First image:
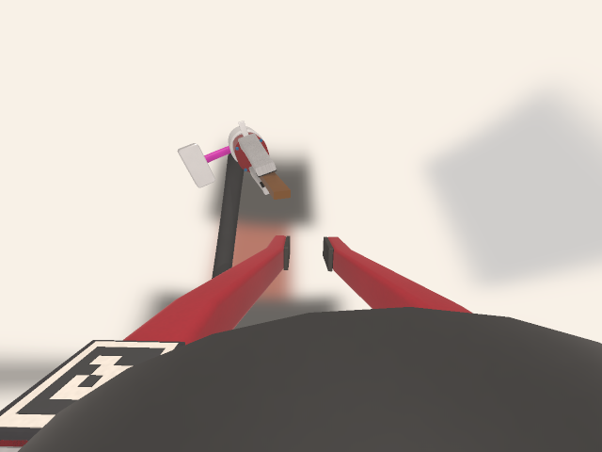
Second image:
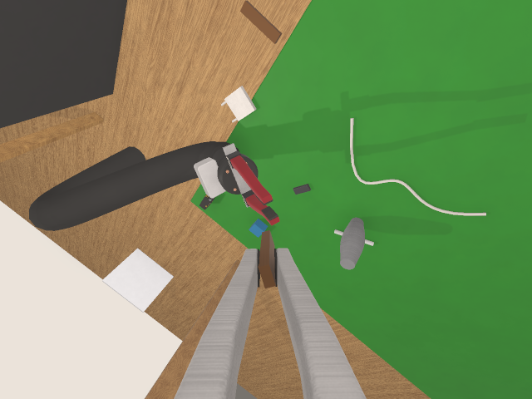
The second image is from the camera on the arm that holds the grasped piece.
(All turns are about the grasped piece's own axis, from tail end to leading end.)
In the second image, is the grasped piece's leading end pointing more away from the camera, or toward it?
away
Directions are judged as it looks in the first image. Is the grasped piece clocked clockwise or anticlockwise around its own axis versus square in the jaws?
clockwise
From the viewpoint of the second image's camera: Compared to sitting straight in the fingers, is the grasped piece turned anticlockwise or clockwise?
anticlockwise
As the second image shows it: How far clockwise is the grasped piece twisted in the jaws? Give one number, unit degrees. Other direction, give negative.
-15
